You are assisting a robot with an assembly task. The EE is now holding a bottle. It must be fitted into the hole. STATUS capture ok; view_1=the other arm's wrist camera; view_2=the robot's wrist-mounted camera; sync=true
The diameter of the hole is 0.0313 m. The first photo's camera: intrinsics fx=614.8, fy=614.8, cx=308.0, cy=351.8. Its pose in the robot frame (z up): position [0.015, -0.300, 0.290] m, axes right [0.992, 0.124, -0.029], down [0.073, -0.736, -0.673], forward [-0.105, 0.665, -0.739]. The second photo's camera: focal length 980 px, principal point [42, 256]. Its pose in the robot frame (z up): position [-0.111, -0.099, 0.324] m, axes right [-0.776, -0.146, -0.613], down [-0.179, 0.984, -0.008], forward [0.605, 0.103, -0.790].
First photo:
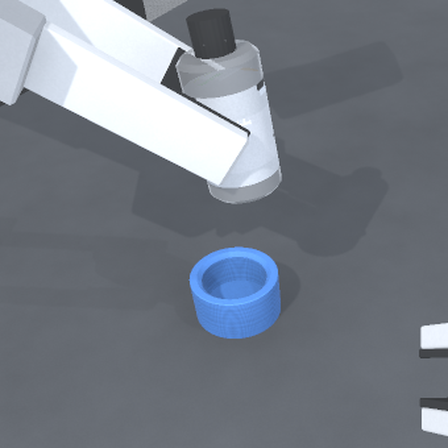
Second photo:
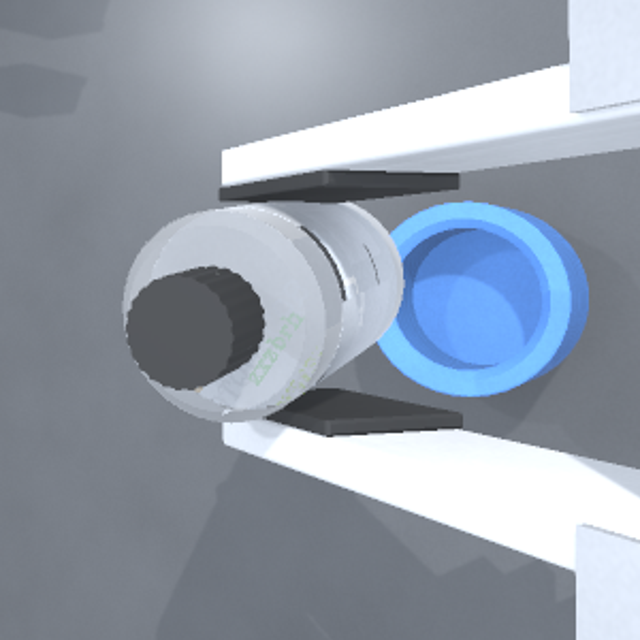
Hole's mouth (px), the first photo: [233, 274]
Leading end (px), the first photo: [246, 187]
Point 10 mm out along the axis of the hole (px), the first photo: [231, 258]
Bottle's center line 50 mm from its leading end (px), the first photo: [217, 60]
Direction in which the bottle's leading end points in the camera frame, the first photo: [0.14, 0.73, 0.67]
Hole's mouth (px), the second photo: [461, 299]
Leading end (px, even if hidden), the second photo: [321, 277]
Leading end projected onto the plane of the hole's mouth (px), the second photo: [408, 275]
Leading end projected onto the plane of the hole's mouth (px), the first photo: [257, 279]
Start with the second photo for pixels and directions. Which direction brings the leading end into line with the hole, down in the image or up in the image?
Down
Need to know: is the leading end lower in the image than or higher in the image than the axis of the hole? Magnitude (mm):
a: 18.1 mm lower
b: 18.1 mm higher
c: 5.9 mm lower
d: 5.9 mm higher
d
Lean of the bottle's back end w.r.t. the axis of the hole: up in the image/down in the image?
Down
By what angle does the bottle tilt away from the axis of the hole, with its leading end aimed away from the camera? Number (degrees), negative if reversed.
+6
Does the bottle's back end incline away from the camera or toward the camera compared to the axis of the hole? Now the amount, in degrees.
Toward, 6°
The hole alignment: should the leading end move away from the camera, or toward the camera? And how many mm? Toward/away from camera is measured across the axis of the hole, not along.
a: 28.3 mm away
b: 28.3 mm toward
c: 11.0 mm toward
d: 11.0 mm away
c
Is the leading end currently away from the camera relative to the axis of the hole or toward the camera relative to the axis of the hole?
Away
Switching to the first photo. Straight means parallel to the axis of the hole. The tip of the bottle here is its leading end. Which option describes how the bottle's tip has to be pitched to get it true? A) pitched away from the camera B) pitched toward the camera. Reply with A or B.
A
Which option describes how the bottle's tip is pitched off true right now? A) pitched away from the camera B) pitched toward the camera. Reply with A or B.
B
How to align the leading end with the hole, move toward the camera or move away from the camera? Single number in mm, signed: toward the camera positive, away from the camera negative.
-6.2
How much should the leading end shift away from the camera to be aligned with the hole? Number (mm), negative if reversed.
+6.2
